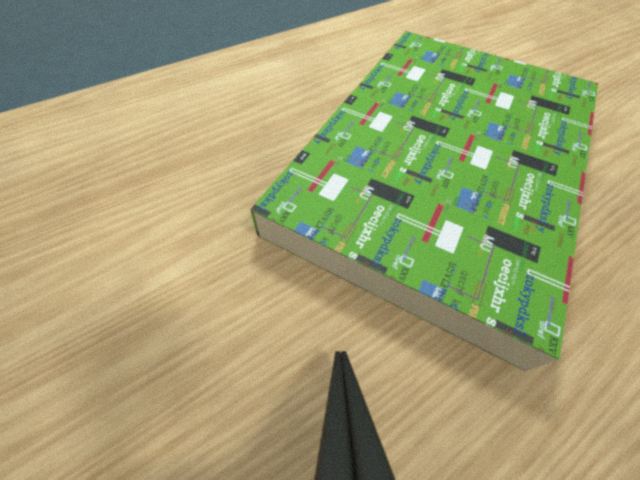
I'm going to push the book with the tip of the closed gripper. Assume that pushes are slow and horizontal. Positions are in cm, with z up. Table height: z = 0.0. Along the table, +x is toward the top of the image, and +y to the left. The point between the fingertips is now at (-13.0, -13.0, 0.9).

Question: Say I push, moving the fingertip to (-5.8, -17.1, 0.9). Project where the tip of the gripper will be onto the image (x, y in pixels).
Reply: (414, 219)

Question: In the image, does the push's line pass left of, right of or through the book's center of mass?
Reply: Through it

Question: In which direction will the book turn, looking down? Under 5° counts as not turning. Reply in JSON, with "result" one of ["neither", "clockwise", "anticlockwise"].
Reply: {"result": "neither"}
